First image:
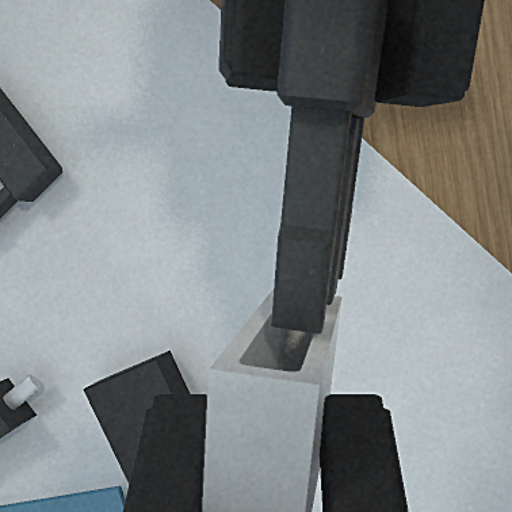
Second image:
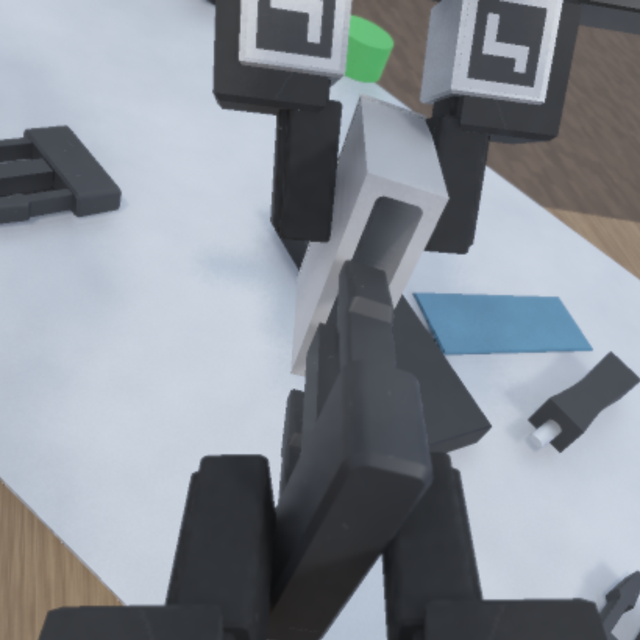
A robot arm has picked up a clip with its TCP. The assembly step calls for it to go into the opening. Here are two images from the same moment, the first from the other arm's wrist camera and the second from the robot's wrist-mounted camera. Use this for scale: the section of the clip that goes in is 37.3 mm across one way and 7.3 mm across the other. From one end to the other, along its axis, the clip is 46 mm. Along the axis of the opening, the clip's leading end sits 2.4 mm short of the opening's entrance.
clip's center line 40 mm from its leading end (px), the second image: (331, 528)

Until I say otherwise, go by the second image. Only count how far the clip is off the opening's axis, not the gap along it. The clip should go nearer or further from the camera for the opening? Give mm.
Nearer, 8.3 mm.

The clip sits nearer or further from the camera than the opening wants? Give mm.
Further, 8.3 mm.

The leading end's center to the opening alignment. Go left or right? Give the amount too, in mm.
right, 5.2 mm

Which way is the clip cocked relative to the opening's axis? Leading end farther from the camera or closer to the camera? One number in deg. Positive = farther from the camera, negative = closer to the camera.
3
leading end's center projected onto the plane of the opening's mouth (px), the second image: (332, 333)

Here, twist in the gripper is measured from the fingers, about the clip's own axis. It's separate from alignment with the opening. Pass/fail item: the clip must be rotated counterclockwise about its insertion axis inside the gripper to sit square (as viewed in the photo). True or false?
True

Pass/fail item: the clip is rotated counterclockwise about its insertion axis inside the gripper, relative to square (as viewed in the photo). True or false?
False
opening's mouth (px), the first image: (290, 324)
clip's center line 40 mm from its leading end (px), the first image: (344, 32)
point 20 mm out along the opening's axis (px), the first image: (303, 192)

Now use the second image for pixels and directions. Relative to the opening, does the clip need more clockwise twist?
No.

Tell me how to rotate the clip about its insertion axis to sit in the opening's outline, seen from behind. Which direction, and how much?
Counterclockwise, 2 degrees
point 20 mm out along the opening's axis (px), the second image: (364, 376)
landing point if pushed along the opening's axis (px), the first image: (311, 310)
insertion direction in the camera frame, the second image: [-0.02, -0.69, 0.72]
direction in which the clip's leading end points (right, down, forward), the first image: [-0.09, 0.93, 0.36]
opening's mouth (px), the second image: (360, 296)
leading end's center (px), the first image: (312, 296)
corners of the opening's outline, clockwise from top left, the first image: (285, 293), (326, 298), (299, 373), (236, 364)
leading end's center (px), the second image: (332, 342)
